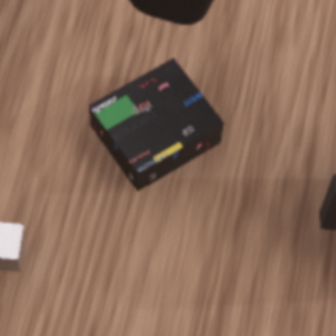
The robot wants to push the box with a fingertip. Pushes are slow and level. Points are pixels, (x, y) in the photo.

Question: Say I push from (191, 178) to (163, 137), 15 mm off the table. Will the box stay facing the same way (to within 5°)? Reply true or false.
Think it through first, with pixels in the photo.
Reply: In the photo, it goes mostly up.
The center of mass is at (155, 124).
The push's line passes through the center of mass.
Pushing up, through the center of mass, slides it with almost no turn.
Answer: true
